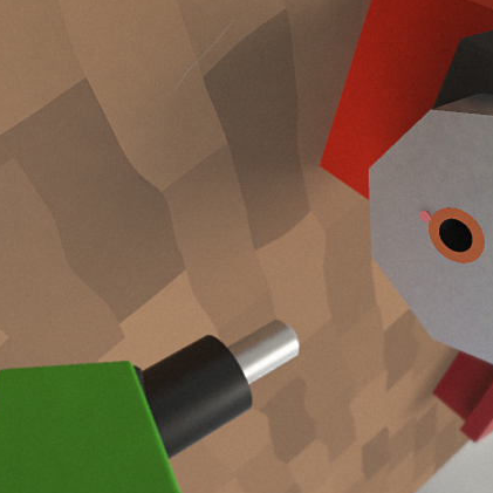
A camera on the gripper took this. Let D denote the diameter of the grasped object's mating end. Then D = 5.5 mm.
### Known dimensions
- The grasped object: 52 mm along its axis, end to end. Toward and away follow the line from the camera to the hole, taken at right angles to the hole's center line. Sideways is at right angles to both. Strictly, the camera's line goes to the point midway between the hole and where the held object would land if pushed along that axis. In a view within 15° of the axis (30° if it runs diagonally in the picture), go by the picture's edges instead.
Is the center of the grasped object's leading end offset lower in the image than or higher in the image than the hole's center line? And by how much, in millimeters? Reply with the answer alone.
1.9 mm lower
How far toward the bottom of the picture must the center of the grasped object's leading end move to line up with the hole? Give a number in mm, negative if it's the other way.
-1.9
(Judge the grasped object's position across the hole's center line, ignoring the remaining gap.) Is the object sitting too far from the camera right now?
Yes
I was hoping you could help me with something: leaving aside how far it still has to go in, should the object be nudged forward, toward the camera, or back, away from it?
forward
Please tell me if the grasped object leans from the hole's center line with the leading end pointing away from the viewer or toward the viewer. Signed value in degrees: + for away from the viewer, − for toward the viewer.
-10
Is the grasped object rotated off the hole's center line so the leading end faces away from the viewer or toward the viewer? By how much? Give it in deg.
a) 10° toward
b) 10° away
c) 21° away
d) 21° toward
a
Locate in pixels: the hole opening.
x=455, y=235
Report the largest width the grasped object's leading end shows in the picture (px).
29
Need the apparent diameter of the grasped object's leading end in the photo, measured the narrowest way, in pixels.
12
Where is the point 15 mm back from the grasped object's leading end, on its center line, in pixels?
x=202, y=386
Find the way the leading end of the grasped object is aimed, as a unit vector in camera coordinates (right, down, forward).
[0.87, -0.36, 0.34]
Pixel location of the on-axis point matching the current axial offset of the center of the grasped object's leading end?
x=288, y=319
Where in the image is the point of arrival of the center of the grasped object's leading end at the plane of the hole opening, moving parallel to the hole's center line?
x=455, y=248
